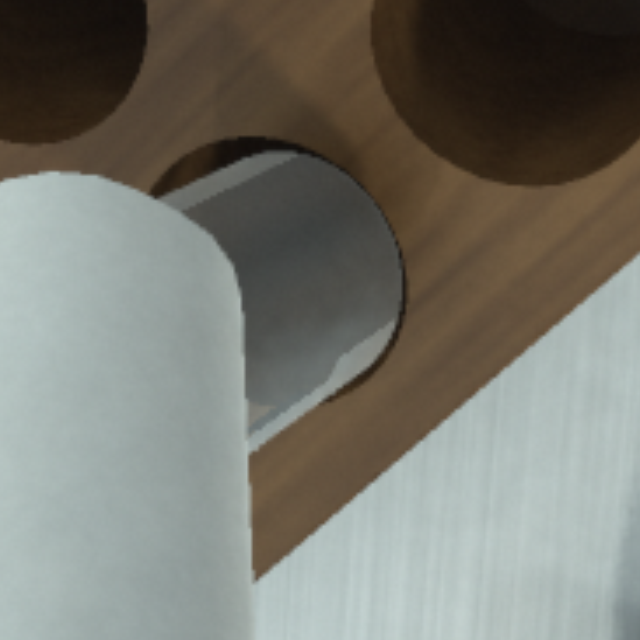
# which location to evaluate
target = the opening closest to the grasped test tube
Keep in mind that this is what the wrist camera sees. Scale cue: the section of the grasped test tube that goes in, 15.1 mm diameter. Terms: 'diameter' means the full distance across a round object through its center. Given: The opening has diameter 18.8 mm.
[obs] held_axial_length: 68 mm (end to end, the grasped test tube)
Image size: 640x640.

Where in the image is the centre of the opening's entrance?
x=267, y=273
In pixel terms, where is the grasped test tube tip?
x=297, y=267
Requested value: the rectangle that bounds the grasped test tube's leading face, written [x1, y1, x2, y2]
[202, 160, 396, 373]
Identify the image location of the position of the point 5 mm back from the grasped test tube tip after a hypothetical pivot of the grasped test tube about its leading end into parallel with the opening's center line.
x=273, y=299
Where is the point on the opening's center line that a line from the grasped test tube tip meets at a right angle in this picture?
x=252, y=293
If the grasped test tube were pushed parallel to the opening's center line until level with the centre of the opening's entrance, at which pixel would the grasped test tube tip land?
x=311, y=247
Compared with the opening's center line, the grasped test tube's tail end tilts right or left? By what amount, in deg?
left, 7°
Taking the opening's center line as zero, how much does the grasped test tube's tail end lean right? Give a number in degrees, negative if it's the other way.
-7
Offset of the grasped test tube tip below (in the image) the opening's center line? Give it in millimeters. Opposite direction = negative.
-2.2
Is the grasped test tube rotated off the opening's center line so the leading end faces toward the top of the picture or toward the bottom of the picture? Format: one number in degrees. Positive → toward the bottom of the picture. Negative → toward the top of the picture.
8
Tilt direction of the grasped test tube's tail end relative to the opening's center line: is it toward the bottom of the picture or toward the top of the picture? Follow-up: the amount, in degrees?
up, 8°
